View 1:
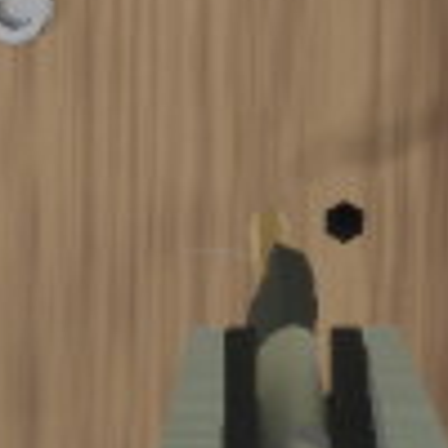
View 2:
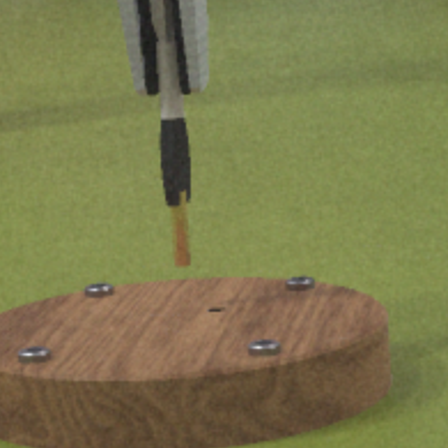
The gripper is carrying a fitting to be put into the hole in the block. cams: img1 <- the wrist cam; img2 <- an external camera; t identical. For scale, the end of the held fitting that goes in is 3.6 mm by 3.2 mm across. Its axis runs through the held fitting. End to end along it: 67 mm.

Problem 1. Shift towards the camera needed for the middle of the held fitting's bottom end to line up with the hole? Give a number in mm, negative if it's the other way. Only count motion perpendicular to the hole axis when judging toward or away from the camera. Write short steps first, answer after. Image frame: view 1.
View 1: leading end at (269, 224), hole at (344, 222)
View 2: leading end at (182, 265), hole at (216, 309)
Let g be the gap along the axis, d the offset away from view 1's camera, and s the offset to the right in view 1
s ≈ -6.8 mm
In view 1 it looks -0.8 mm out along the axis: 0.33 g + 0.94 d + 0.05 s = -0.8
In view 2 it looks 10.3 mm out along the axis: 0.98 g - 0.21 d - 0.01 s = 10.3
Solving: g = 9.6 mm, d = -3.9 mm
Answer: -3.9
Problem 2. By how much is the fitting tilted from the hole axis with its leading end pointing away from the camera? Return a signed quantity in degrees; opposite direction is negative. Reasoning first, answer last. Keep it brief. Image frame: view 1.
If it were straight, the fitting would be seen about 19° from end-on
It's seen about 19° from end-on
Its back end leans 19 - 19 = 0°
Answer: 0
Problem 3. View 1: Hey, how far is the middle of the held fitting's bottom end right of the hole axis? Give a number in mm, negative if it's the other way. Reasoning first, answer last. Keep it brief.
Leading end at (269, 224), hole at (344, 222)
Gap along the axis ≈ 9.5 mm
Pushed straight in, it lands at (267, 188)
Its miss has a component of 73.1 px left
Scale that way ≈ 10.72 px/mm
Offset = 73.1 / 10.72 = 6.8 mm
Answer: -6.8
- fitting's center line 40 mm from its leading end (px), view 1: (290, 418)
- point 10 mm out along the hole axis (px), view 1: (350, 261)
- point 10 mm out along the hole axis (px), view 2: (212, 265)
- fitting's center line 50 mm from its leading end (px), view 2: (166, 31)
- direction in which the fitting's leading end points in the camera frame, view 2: [0.02, 0.94, 0.35]
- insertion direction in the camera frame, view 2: [0.04, 0.93, 0.36]
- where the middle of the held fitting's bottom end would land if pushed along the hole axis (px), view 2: (186, 307)
